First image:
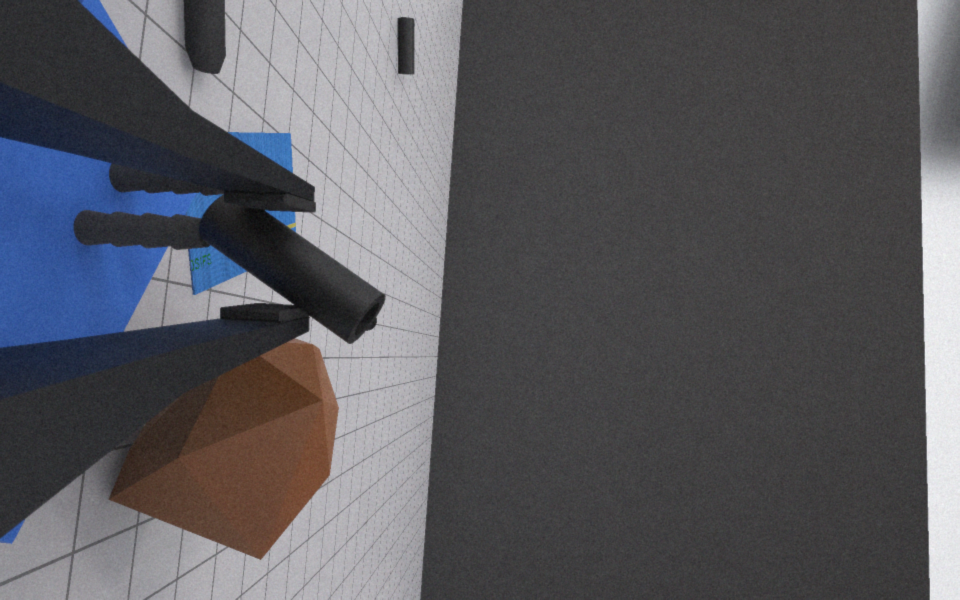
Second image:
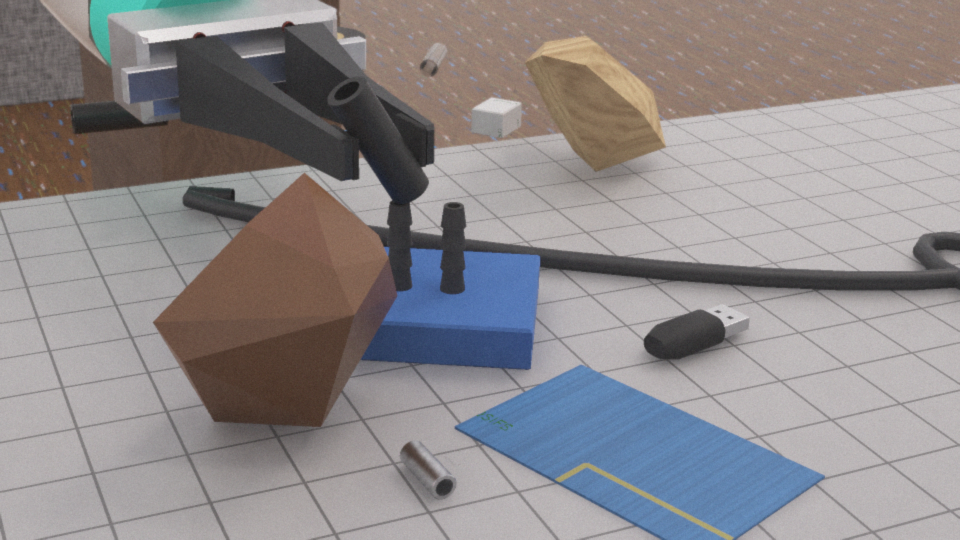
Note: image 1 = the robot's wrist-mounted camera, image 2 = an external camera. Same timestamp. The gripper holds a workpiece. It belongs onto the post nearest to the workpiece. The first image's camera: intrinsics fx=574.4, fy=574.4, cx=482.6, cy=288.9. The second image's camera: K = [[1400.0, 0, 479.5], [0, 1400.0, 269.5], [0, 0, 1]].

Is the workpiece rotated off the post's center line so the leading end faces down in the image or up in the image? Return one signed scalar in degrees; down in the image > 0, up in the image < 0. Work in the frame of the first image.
-31
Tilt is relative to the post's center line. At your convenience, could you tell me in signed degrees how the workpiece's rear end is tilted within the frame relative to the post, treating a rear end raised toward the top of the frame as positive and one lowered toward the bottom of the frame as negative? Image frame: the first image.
-31°
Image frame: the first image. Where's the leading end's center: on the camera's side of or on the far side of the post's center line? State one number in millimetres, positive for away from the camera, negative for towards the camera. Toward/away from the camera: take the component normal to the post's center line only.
0.0
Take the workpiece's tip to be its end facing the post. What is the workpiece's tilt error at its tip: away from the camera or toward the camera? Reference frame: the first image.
The tip is off by 4° away from the camera.
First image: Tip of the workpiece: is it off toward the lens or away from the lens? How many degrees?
Away from the lens, 4°
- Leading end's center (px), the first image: [221, 215]
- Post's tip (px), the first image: [206, 233]
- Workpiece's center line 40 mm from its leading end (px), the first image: [365, 318]
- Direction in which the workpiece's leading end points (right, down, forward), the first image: [-0.82, -0.56, 0.09]
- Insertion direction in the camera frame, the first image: [-1.00, -0.05, 0.08]
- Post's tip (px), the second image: [399, 202]
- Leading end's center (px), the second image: [410, 190]
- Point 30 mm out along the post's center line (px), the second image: [399, 109]
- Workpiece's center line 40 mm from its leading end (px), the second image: [347, 91]
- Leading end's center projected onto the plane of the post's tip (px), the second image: [410, 200]
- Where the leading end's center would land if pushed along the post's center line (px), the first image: [206, 215]
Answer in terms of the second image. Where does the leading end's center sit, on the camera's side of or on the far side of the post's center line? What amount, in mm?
Far side, 2.2 mm
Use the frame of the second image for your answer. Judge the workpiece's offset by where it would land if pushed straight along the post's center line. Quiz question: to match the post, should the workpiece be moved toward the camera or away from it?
Toward it
